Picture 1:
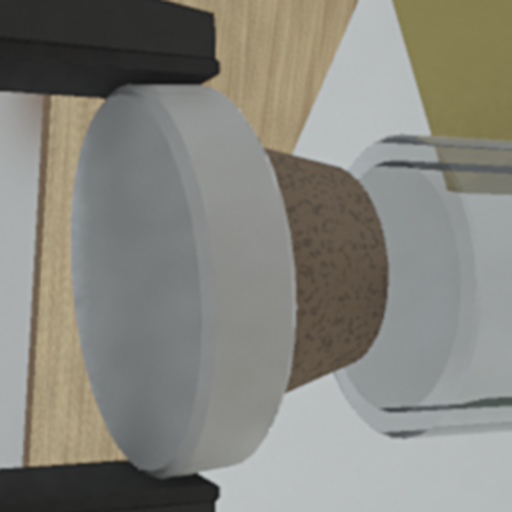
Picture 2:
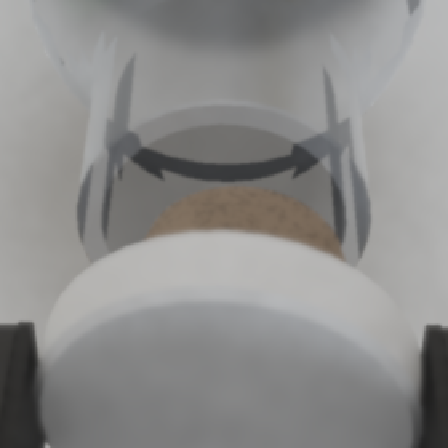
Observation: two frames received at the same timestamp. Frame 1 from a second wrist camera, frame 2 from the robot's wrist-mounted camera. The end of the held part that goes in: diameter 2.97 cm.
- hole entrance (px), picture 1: (386, 286)
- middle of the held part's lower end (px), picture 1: (329, 265)
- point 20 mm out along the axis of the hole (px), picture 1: (231, 286)
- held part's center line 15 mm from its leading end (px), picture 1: (214, 275)
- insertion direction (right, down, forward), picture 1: [0.93, 0.00, 0.36]
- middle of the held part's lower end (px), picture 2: (243, 262)
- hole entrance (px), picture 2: (223, 226)
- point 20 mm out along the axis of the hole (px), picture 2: (222, 339)
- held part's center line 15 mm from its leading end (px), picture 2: (233, 356)
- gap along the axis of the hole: 7.3 mm
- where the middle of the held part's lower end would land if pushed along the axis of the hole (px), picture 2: (243, 223)
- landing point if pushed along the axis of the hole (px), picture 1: (383, 266)

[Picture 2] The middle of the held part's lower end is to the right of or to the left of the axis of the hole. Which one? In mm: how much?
2.4 mm right

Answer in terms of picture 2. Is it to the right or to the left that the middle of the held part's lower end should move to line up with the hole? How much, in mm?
2.4 mm left

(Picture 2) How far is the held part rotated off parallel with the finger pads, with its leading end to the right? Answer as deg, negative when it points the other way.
5

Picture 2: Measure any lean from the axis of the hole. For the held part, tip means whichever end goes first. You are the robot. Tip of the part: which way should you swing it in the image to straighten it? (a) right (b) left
b

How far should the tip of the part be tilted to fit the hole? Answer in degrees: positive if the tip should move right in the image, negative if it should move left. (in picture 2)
-5°

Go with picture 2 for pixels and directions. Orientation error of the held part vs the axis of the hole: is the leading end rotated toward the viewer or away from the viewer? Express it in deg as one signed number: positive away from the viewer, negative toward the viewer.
-4

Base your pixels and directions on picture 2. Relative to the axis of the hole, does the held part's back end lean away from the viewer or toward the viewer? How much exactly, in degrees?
4 degrees away

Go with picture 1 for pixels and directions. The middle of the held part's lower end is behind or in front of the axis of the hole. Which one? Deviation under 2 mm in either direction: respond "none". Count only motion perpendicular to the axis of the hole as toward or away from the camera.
none
